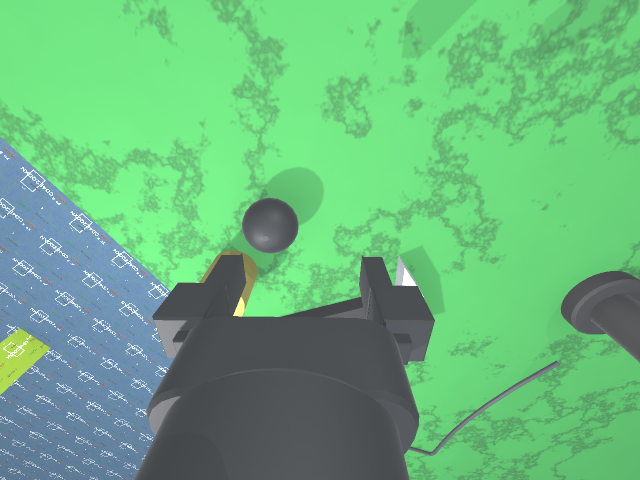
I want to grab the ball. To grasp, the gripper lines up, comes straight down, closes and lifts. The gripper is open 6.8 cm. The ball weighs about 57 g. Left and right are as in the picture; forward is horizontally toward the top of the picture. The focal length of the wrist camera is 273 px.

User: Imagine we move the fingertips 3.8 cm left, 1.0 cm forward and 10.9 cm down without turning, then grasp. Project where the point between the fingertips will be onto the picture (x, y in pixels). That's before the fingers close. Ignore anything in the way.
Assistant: (268, 194)

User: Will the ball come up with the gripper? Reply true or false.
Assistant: false

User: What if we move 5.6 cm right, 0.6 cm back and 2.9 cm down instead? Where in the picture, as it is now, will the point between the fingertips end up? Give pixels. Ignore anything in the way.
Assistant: (386, 252)

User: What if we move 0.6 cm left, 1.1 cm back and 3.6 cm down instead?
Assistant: (298, 254)

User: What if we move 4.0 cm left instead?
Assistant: (234, 269)

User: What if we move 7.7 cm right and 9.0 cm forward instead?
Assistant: (475, 97)

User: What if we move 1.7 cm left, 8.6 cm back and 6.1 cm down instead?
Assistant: (291, 309)

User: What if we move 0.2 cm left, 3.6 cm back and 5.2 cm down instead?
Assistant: (305, 269)

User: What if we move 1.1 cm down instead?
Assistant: (303, 259)

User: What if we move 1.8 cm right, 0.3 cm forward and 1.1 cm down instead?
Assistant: (332, 255)
